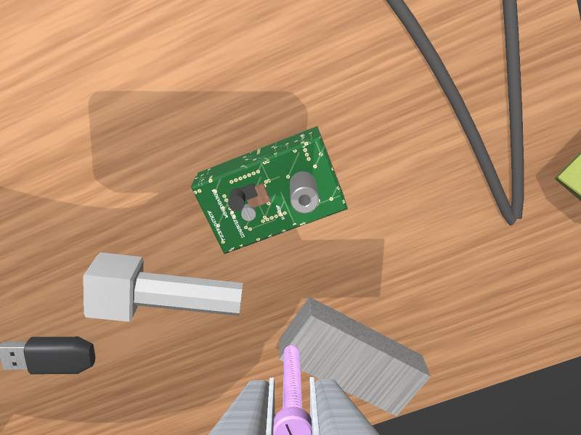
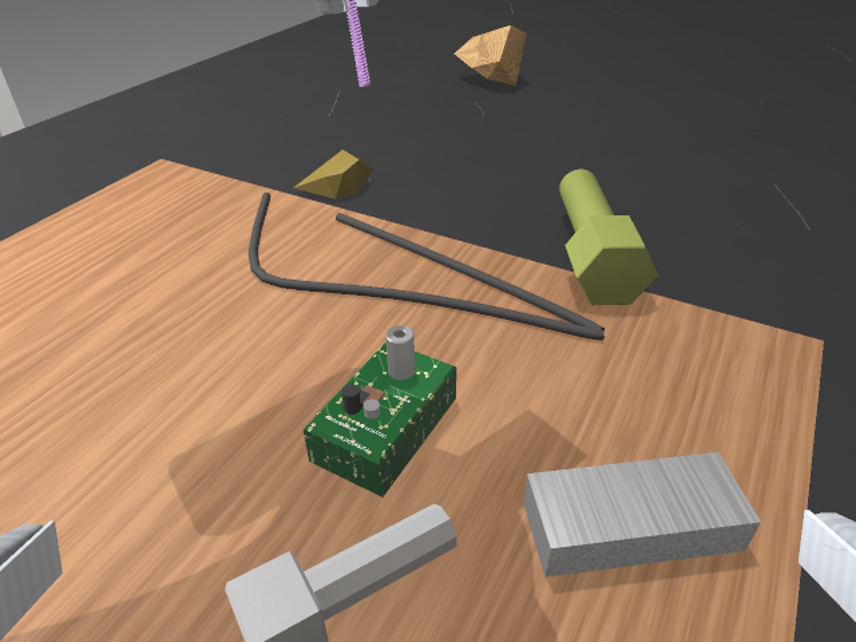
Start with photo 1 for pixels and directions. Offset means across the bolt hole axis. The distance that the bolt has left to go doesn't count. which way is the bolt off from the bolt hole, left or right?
left
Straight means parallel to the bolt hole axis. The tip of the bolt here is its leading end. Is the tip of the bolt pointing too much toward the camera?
No
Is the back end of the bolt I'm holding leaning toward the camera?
Yes.
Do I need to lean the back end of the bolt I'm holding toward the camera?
No.
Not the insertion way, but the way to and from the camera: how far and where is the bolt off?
2 mm too close to the camera
